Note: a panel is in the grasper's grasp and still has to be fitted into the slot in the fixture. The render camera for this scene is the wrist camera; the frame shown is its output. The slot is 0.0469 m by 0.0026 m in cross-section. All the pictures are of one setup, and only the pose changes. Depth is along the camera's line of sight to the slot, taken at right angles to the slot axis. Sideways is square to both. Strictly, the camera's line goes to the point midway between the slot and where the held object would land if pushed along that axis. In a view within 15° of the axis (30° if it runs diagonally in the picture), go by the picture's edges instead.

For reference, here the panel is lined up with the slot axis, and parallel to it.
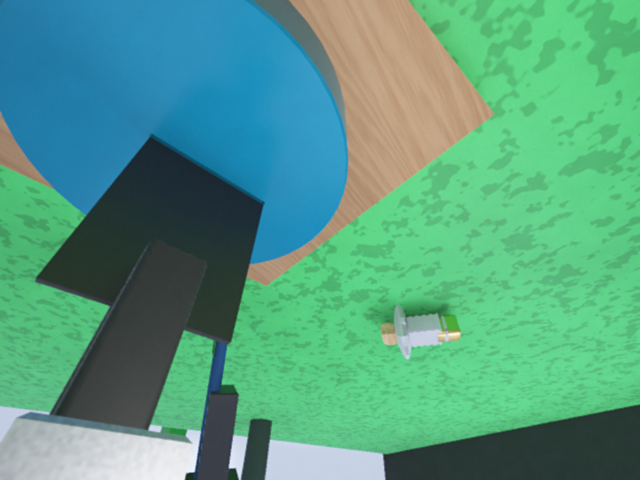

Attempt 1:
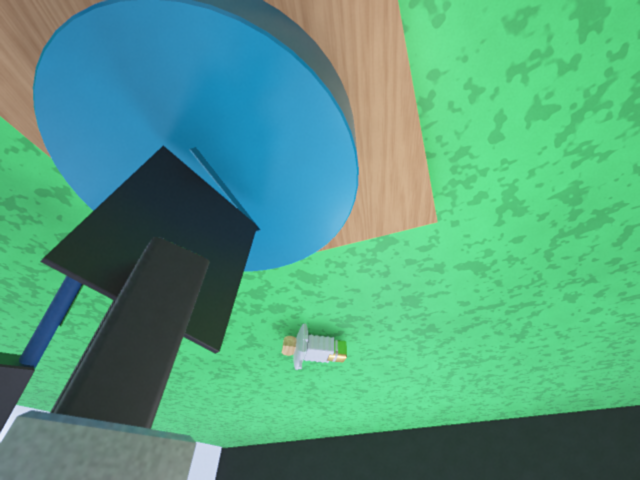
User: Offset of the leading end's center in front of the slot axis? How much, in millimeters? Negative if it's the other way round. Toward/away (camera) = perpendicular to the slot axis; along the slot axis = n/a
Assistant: 3.4
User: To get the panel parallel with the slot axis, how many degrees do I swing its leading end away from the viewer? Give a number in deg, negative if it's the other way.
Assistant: -7
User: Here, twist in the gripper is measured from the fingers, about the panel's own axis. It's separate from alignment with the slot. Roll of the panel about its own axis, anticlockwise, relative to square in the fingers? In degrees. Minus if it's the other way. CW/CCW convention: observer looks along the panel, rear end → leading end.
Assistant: -10
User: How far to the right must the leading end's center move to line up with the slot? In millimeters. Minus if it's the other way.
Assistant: 6.4
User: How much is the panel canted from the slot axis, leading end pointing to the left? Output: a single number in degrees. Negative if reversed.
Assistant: -3
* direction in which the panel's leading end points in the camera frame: [0.02, -0.64, 0.77]

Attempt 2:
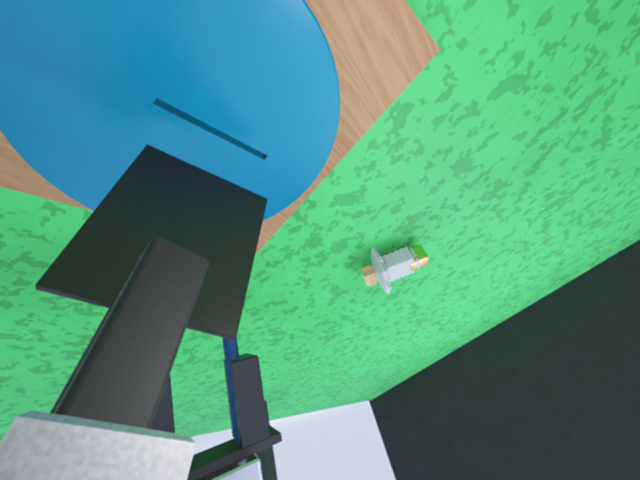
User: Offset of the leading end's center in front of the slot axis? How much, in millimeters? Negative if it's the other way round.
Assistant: -7.5
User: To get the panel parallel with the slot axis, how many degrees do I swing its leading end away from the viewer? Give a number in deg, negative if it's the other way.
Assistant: 0
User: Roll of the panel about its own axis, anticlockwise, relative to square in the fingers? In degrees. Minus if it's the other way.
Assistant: 9
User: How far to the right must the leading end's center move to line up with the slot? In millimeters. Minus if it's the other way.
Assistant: 3.6
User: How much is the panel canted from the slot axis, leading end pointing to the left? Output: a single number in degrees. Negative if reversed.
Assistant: -17
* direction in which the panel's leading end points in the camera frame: [0.03, -0.74, 0.68]

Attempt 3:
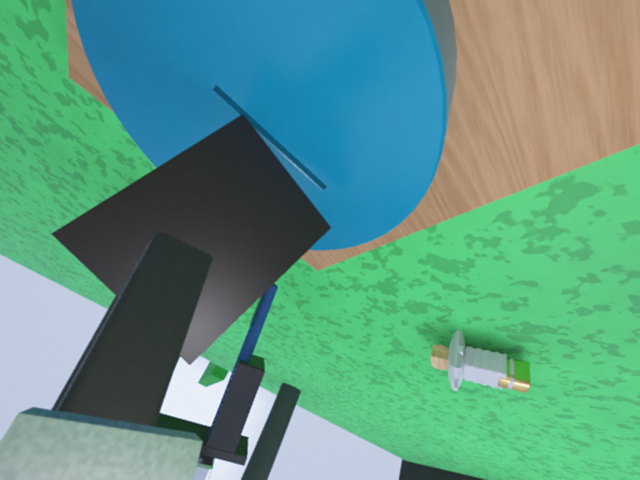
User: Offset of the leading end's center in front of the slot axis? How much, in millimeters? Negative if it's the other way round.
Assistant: -2.1
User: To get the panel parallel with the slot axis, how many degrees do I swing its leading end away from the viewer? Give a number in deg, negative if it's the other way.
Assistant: 16
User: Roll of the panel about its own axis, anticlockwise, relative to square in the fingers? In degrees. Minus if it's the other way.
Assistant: -8
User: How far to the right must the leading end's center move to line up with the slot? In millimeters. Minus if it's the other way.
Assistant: -10.2
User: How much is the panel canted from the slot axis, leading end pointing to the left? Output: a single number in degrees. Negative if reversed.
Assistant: -14
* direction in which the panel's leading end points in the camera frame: [0.66, -0.64, 0.40]

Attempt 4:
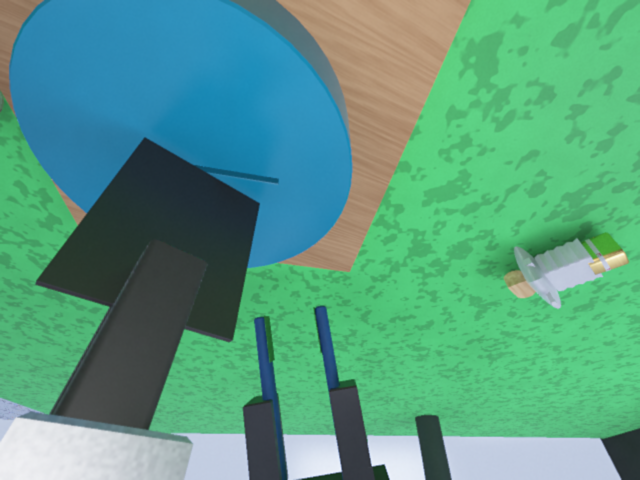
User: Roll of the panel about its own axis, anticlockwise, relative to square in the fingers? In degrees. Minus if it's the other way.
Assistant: 0
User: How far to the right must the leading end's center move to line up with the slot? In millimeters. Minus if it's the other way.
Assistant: 3.2
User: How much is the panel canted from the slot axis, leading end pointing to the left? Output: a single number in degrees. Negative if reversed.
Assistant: 1
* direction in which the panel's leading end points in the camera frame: [0.00, -0.74, 0.67]
